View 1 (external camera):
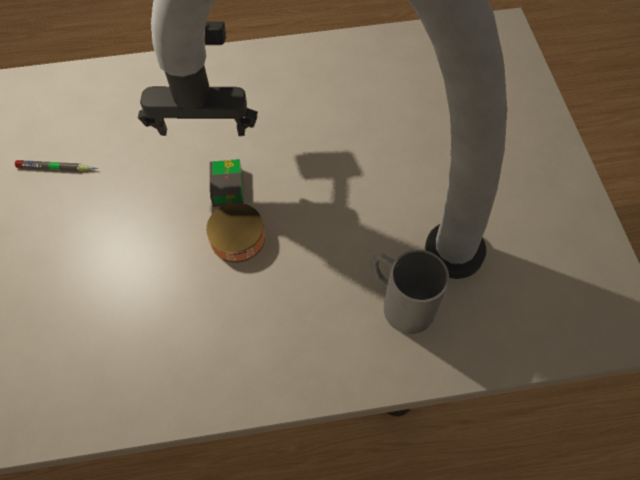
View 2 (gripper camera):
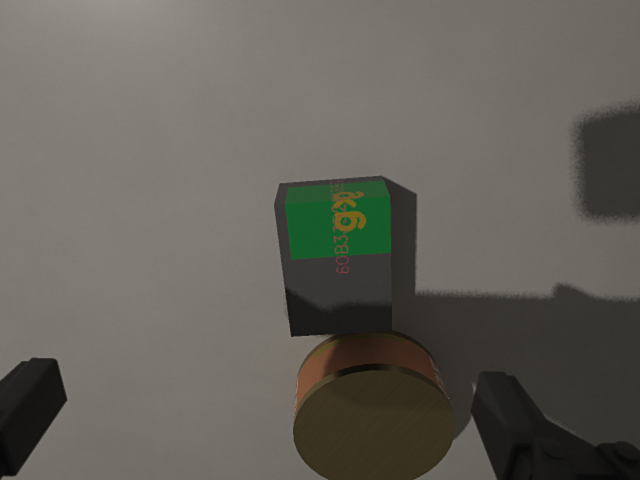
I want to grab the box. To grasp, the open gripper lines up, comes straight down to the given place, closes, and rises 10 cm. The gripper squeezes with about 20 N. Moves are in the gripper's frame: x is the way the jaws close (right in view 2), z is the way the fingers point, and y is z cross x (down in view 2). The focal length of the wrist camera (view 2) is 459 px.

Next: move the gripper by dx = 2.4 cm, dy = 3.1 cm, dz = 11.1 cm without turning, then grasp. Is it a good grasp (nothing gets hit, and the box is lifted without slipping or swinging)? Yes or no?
Yes

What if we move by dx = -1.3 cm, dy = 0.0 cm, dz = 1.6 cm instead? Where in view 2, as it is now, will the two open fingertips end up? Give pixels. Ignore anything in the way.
(47, 338) and (413, 349)

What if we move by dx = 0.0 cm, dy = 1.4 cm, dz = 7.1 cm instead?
(159, 283) and (415, 292)

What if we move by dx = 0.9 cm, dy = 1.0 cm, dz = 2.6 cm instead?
(140, 345) and (471, 355)

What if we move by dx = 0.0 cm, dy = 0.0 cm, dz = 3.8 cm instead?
(121, 299) and (439, 309)

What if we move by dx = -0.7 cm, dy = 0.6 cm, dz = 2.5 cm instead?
(87, 337) and (425, 347)

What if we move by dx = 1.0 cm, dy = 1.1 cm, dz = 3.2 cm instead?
(149, 338) and (467, 347)

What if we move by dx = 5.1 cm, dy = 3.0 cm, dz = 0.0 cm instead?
(265, 467) and (632, 477)

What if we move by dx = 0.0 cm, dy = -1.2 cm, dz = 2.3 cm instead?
(96, 292) and (457, 303)
